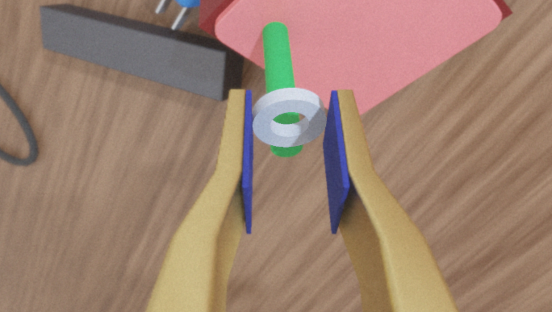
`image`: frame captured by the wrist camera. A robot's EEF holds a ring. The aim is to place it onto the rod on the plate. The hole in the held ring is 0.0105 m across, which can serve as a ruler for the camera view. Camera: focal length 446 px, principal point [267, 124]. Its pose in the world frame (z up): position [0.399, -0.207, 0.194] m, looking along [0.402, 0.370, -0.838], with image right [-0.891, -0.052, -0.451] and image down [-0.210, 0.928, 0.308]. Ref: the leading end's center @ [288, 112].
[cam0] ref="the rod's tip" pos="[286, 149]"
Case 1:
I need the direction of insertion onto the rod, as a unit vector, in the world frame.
[0.46, -0.48, -0.75]
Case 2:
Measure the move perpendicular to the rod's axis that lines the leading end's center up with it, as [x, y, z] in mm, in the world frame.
[2.9, 15.1, -7.9]
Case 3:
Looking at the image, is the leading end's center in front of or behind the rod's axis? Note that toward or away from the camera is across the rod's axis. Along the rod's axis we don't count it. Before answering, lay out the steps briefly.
Leading end at [288, 112], rod at [286, 149]
Gap along the axis ≈ 0.1 mm
Pushed straight on, it lands at [288, 111]
Its miss has a component of 36.7 px toward the viewer
Scale that way ≈ 2.13 px/mm
Offset = 36.7 / 2.13 = 17.2 mm
=> In front
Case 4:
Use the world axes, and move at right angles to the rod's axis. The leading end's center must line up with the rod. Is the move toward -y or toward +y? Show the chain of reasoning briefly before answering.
Move to the right ≈ -1.5 mm, along [-0.88, -0.17, -0.44]
Move away from the viewer ≈ 17.2 mm, along [0.09, 0.86, -0.50]
y: -1.5 × -0.17 + 17.2 × 0.86 = 15.0 mm
=> +y
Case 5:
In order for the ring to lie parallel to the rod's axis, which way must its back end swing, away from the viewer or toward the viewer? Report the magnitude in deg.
0 deg
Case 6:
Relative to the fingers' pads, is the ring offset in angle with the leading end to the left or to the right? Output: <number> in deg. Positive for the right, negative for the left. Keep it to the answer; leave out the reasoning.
-3
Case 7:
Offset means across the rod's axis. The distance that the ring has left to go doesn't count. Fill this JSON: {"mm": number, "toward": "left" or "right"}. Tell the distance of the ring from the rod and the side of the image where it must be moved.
{"mm": 1.5, "toward": "left"}
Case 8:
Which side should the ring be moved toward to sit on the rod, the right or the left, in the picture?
left
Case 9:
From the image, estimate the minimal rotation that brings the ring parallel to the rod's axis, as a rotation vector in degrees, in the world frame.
[0, 0, 0]
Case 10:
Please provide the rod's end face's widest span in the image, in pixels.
29 px
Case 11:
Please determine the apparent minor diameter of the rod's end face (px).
17 px
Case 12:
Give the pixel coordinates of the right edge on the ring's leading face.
[324, 108]
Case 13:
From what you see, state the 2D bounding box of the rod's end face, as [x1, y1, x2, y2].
[272, 140, 301, 157]
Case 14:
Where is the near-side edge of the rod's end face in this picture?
[286, 140]
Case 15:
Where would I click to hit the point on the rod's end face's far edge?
[287, 157]
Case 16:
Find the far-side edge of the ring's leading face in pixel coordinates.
[290, 134]
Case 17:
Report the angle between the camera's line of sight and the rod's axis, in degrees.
54 deg
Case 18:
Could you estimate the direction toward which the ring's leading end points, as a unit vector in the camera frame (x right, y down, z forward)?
[-0.05, -0.77, 0.63]
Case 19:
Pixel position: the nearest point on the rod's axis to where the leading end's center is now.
[287, 149]
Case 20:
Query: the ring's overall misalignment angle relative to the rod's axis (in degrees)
0 deg
